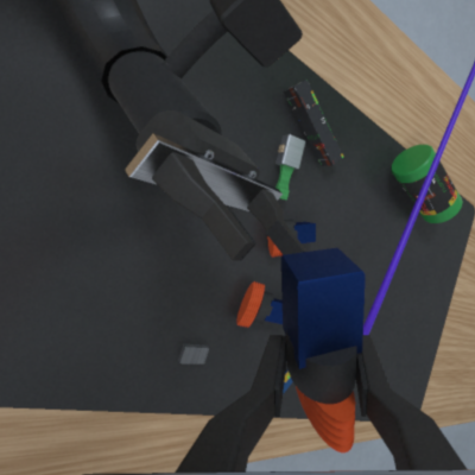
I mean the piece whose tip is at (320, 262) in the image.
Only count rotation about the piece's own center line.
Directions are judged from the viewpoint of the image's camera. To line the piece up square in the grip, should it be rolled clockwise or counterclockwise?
Clockwise
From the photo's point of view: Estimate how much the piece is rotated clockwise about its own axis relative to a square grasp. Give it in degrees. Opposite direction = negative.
-19
